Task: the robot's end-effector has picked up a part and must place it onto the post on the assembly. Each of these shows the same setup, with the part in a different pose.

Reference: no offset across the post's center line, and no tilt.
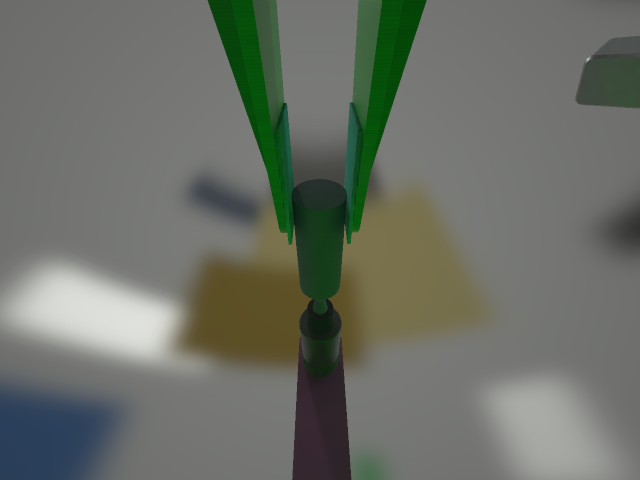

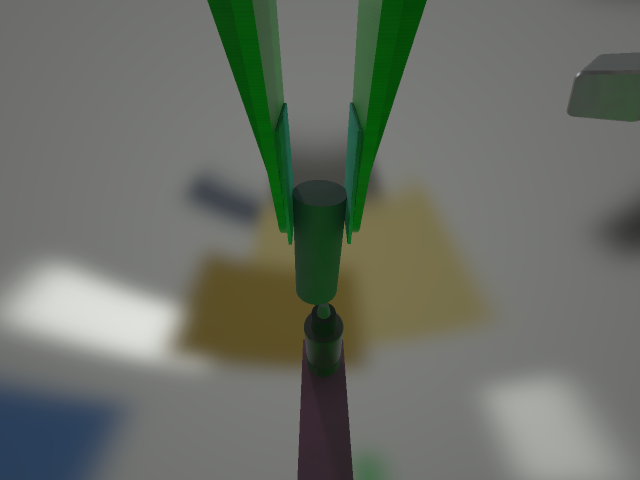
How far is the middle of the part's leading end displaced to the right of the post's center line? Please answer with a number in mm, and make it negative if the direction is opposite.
-3.0

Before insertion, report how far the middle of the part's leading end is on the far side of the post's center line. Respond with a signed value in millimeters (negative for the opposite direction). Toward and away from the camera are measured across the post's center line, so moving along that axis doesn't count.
-5.4
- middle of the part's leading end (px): (316, 288)
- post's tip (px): (323, 303)
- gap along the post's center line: 18.7 mm

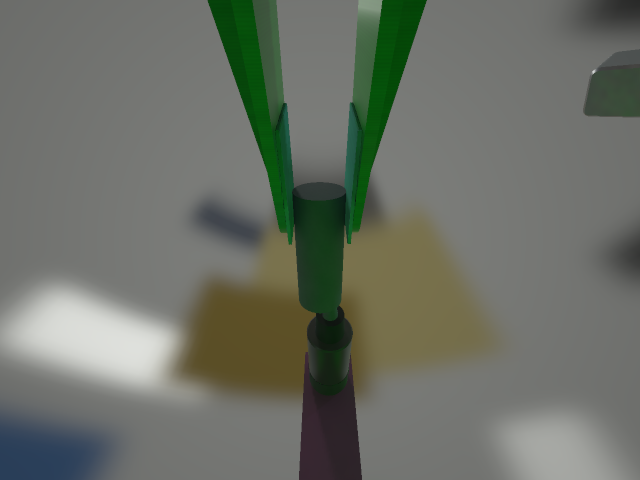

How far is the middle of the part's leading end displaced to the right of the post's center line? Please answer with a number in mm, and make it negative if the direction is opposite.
-3.9

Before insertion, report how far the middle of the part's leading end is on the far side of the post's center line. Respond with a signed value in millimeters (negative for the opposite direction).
-1.6
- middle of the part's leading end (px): (320, 298)
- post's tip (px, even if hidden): (330, 302)
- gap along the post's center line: 4.2 mm
